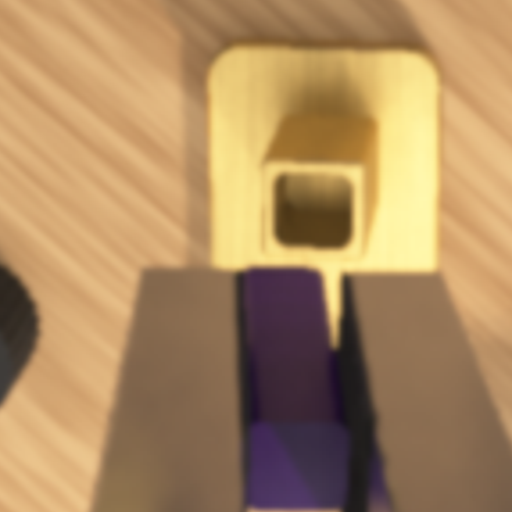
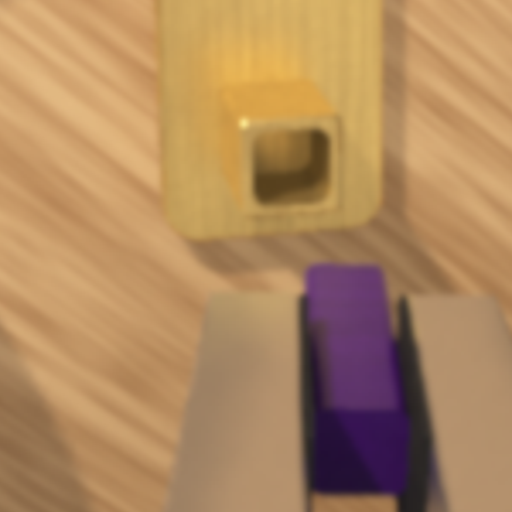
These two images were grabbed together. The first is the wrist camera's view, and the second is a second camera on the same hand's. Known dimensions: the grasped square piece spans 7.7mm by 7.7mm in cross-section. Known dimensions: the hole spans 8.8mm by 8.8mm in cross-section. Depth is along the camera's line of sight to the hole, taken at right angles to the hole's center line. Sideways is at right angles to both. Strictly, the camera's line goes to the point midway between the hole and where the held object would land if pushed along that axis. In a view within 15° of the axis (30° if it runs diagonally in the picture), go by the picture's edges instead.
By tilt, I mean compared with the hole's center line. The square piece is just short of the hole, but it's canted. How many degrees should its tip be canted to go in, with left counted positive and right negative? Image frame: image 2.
+9°
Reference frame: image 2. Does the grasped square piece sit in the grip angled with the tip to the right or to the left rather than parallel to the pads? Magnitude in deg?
0°
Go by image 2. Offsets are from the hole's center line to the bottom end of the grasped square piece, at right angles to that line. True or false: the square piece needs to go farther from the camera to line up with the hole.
False
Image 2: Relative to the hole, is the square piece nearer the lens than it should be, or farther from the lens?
Farther
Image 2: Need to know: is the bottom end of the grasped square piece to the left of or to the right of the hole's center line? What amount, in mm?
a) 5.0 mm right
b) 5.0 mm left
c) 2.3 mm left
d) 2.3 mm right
c
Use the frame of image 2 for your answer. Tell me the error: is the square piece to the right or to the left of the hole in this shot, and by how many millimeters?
To the left, 2.3 millimeters
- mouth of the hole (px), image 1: (312, 211)
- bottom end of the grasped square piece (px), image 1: (281, 305)
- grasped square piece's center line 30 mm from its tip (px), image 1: (295, 459)
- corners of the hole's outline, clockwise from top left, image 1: (271, 170), (354, 173), (353, 251), (272, 248)
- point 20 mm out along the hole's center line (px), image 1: (287, 282)
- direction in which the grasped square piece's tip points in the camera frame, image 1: [-0.01, -0.28, 0.96]
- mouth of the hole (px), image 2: (292, 167)
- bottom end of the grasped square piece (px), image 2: (344, 302)
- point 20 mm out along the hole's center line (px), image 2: (328, 228)
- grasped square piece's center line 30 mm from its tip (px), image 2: (358, 445)
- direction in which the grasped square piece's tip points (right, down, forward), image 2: [-0.01, -0.28, 0.96]
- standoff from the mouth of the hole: 32.4 mm
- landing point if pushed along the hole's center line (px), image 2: (282, 193)
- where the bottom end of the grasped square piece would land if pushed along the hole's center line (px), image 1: (323, 185)
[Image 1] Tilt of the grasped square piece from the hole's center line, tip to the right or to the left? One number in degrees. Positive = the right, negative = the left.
-9
